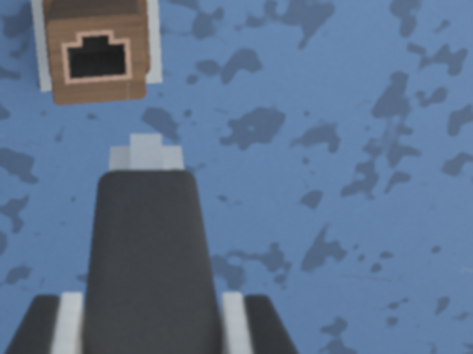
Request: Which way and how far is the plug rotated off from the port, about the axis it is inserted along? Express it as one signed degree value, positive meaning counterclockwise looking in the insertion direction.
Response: -3°
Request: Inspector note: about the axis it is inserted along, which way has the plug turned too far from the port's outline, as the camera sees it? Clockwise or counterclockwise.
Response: clockwise
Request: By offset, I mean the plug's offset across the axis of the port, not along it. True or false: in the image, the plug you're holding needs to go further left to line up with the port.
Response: True
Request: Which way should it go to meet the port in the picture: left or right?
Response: Left
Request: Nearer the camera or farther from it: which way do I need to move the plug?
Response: Nearer the camera.
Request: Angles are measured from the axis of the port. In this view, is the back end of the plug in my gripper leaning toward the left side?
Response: Yes
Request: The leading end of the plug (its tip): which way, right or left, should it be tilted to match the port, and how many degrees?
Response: Left, 3°
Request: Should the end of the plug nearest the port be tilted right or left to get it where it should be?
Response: left
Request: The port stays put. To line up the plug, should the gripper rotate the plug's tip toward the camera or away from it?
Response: Rotate the tip 3° toward the camera.
